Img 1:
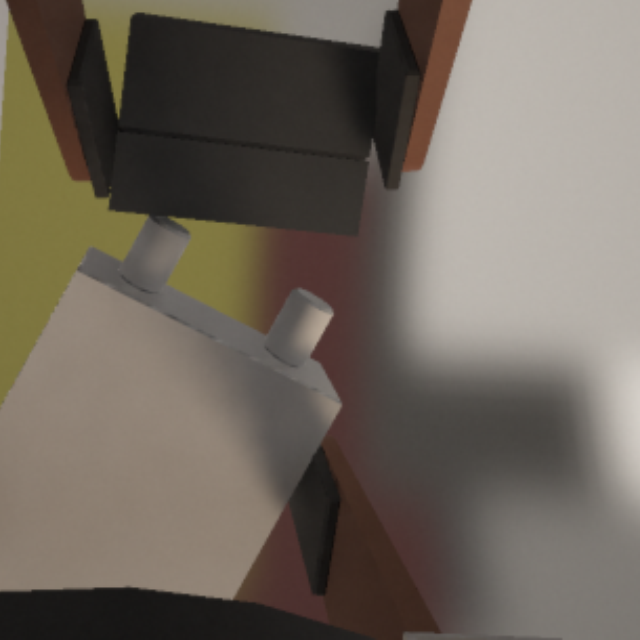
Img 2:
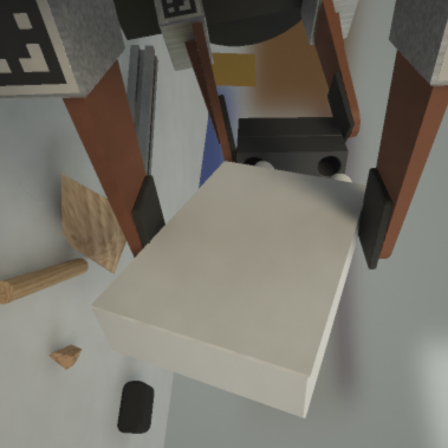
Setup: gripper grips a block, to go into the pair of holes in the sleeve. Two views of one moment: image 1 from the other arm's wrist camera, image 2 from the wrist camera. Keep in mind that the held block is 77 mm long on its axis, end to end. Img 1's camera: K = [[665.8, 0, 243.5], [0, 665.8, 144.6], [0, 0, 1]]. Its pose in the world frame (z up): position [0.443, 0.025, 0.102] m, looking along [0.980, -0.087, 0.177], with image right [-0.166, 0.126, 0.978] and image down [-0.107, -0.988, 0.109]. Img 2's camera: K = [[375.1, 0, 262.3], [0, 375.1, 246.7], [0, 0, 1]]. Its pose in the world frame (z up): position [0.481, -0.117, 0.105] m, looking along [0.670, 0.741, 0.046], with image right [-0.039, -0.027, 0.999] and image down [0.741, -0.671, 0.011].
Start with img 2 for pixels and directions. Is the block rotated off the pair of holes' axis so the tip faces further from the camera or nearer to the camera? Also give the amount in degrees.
5° further
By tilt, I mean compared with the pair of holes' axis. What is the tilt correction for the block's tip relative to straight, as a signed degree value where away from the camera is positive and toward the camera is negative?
-5°
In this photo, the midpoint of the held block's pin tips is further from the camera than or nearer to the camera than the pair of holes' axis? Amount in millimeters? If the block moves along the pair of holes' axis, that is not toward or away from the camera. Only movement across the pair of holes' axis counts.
0.1 mm nearer
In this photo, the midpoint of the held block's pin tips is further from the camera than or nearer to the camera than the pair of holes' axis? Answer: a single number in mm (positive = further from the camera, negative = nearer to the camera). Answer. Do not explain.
-0.1
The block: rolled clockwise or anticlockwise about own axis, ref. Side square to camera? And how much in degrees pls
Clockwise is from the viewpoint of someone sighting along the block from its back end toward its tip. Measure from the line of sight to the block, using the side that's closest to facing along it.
23° anticlockwise
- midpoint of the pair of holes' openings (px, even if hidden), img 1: (232, 215)
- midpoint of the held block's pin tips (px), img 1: (244, 261)
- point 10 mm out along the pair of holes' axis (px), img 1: (224, 274)
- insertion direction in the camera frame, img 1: [0.13, -0.99, -0.09]
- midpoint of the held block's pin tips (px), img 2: (301, 176)
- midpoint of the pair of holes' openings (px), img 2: (291, 167)
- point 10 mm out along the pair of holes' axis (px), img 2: (293, 182)
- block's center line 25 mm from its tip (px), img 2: (278, 216)
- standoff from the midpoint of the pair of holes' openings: 7.3 mm
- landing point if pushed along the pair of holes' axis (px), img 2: (299, 165)
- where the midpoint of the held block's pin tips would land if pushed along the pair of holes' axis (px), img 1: (250, 218)
